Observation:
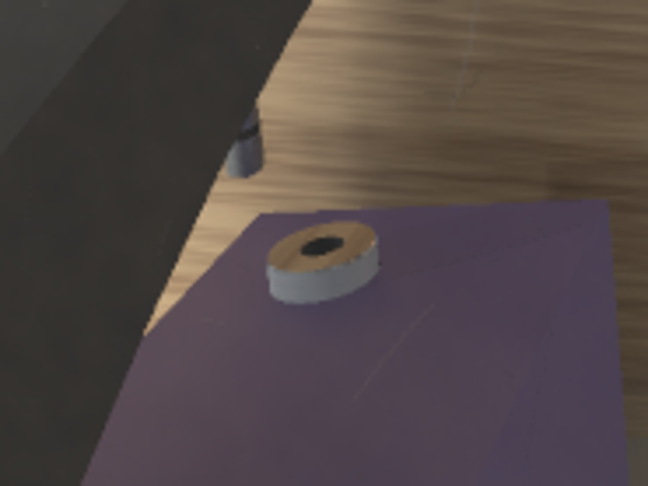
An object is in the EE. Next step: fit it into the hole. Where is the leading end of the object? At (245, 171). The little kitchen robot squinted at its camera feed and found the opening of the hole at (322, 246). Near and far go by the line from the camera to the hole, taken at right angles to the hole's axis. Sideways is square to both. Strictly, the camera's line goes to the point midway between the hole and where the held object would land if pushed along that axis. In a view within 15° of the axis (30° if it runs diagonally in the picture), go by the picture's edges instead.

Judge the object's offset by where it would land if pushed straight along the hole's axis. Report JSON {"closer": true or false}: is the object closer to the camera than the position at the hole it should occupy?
{"closer": false}

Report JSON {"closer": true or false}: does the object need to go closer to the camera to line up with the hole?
{"closer": true}

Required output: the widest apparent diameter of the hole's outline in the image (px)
46 px

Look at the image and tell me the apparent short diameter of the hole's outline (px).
18 px

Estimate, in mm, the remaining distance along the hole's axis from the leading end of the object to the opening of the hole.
7.4 mm

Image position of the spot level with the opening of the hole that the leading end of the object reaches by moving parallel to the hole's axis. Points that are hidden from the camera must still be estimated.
(253, 244)
